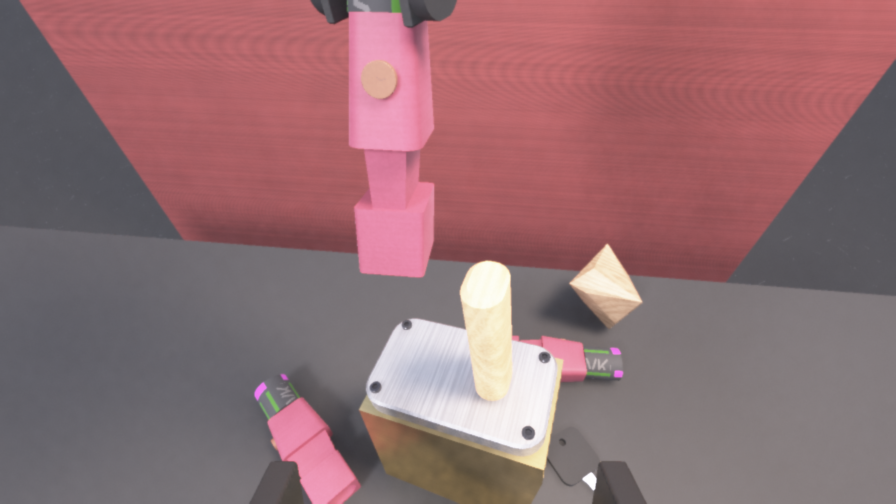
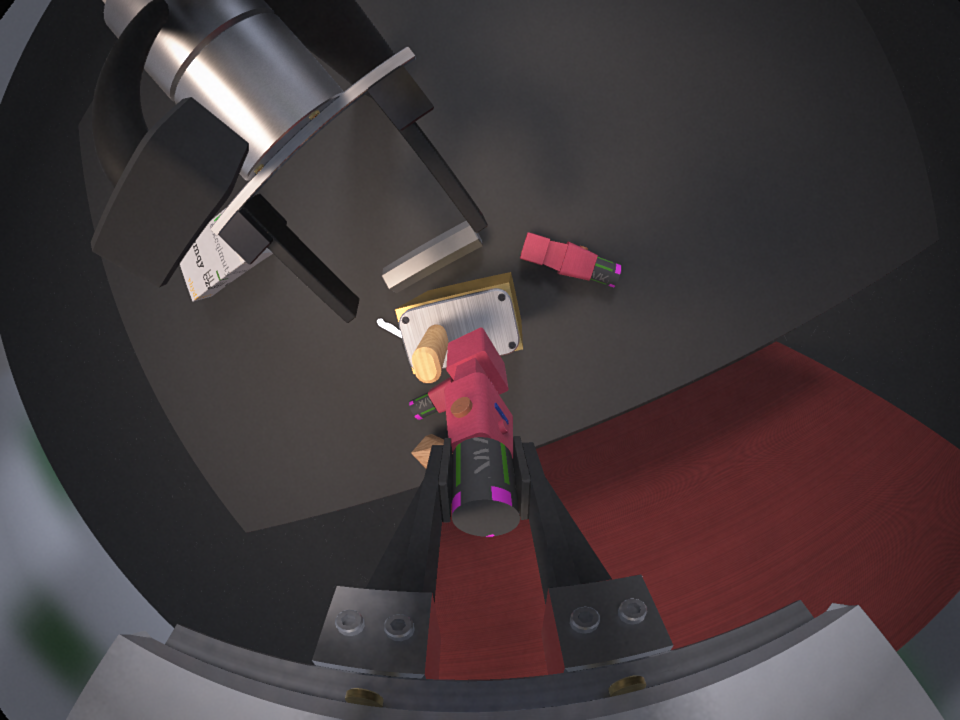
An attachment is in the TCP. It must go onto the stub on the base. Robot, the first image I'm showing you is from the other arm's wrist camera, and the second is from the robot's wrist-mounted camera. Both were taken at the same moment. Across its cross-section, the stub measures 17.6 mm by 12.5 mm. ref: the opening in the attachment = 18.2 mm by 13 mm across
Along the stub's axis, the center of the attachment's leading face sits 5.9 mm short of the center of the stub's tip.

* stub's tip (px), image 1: (484, 279)
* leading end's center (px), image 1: (399, 255)
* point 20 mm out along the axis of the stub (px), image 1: (479, 224)
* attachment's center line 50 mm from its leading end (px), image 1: (392, 62)
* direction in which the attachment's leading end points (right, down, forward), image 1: [-0.03, 0.88, 0.48]
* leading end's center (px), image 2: (476, 354)
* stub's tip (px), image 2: (425, 366)
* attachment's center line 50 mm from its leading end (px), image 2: (481, 437)
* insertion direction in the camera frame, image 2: [-0.03, -0.29, 0.96]
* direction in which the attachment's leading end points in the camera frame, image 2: [-0.05, -0.57, 0.82]
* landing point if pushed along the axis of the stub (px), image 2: (476, 350)
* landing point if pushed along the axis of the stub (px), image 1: (403, 269)

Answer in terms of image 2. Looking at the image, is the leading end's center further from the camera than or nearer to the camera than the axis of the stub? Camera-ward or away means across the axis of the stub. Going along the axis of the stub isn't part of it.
nearer

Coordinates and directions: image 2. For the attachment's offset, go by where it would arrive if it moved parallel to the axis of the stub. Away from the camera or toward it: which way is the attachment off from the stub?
toward

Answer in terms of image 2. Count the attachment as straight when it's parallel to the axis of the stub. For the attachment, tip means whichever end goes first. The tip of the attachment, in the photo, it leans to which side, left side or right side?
left

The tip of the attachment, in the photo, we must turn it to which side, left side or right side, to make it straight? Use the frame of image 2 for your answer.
right

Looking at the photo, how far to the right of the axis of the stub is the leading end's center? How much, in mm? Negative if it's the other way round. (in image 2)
+21.1

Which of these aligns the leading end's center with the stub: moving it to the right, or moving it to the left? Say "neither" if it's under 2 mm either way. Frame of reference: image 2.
left

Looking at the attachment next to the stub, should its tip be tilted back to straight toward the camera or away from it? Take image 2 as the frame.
Its tip should be tilted back away from the camera.

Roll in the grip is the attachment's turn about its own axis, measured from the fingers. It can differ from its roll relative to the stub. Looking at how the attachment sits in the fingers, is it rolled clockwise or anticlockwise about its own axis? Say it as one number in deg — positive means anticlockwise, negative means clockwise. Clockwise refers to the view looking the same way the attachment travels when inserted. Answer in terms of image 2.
+26.9

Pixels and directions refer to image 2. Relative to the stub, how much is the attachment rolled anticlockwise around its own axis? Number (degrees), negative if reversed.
+15.3

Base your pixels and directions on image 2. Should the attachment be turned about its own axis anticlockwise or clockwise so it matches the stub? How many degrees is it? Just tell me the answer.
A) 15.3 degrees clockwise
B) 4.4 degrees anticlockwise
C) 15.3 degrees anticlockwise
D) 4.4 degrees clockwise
A

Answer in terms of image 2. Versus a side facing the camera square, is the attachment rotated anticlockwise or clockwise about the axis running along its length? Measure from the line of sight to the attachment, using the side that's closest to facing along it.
anticlockwise
